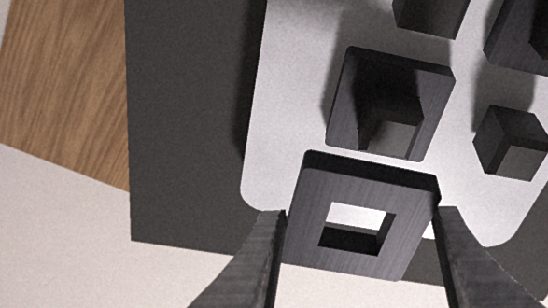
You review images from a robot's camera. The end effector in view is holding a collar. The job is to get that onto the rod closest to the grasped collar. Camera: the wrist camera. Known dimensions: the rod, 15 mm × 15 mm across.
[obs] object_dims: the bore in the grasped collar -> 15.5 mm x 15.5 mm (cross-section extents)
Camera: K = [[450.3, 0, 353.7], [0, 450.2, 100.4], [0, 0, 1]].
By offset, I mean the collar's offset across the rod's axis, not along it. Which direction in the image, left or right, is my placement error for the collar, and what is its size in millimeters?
Left, 11 mm
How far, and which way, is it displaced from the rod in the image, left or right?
11 mm left
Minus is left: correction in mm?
11 mm
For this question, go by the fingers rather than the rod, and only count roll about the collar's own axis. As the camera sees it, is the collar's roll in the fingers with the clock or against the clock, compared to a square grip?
with the clock
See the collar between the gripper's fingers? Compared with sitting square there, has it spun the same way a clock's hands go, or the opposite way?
It has spun the same way as a clock's hands, by 17°.
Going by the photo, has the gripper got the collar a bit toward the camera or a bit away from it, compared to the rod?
A bit away from the camera, 8 mm.
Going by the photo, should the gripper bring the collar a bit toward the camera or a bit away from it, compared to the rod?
A bit toward the camera, 8 mm.
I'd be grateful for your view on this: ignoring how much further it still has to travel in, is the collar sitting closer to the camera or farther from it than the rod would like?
farther
